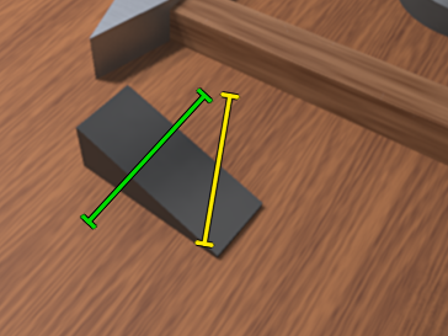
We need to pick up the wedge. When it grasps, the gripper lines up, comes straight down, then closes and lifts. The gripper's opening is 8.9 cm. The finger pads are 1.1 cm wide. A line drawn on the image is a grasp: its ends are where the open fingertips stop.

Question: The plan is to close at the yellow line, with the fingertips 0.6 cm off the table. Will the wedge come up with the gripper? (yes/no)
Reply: no
